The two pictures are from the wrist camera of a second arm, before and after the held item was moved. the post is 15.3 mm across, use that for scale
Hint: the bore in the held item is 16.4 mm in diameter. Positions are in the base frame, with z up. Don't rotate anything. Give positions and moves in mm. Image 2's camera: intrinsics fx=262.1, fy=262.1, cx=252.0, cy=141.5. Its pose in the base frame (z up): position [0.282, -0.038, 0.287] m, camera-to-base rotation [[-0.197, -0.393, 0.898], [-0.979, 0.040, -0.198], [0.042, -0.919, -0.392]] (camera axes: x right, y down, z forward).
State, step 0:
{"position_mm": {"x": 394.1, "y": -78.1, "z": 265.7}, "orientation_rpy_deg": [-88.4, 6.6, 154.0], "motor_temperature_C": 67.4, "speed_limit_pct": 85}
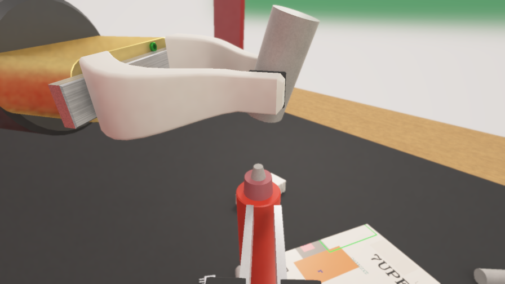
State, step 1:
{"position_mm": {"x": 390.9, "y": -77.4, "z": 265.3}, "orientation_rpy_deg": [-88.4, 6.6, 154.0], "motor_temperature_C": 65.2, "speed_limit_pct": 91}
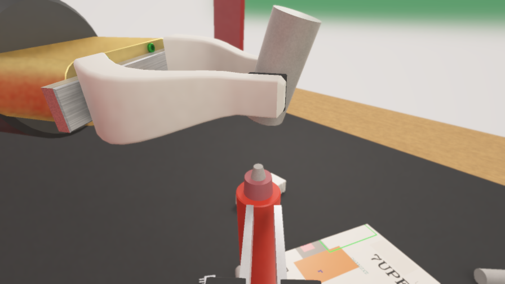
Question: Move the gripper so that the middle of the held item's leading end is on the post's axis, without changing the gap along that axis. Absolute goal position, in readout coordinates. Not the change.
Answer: {"x": 383.9, "y": -73.5, "z": 264.4}
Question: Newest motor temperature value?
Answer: 65.2 C
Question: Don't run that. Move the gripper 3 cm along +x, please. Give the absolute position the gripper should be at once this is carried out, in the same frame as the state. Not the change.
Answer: {"x": 420.9, "y": -77.4, "z": 265.3}
